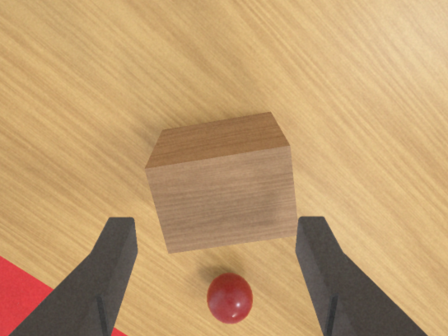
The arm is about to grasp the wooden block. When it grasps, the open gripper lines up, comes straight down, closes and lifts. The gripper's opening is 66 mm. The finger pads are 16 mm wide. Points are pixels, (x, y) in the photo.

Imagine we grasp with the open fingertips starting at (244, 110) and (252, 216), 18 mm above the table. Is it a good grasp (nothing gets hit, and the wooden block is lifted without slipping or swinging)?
Yes
